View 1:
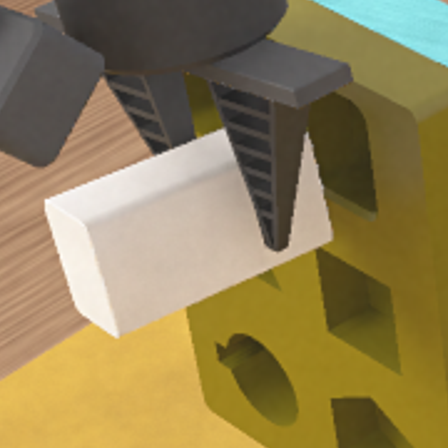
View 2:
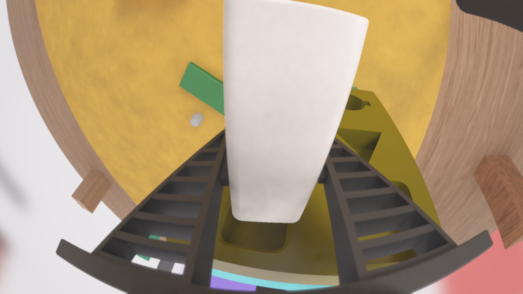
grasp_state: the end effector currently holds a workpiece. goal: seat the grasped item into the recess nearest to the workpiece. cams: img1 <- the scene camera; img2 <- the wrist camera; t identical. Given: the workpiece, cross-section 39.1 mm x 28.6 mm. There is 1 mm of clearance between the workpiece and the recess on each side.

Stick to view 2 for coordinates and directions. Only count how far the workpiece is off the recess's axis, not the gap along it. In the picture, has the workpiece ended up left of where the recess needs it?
No
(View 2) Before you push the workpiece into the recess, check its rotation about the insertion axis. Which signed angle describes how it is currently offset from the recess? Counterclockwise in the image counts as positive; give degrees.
+10°
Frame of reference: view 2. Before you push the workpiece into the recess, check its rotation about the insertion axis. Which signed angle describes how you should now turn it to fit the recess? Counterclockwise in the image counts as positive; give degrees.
-10°
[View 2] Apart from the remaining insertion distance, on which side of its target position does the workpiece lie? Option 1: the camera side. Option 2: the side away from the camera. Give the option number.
2
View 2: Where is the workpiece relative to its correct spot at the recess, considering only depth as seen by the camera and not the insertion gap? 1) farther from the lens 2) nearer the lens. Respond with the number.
1
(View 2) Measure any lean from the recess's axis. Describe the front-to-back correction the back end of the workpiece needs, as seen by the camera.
Leaning away from the camera
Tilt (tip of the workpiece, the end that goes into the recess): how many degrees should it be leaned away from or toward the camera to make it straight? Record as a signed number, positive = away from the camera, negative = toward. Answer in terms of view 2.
-2°
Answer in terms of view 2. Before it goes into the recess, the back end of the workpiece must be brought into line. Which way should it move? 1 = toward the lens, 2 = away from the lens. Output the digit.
2
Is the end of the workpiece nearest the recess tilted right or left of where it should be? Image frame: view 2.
left
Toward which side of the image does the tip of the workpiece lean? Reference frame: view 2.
Left
